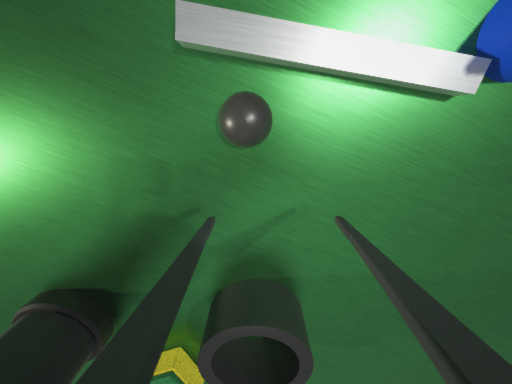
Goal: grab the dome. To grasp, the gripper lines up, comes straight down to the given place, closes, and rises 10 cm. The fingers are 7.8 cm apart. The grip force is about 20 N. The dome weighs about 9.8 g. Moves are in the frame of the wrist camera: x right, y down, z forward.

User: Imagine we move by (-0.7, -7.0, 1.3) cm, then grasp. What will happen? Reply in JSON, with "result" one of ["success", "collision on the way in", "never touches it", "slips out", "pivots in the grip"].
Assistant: {"result": "success"}
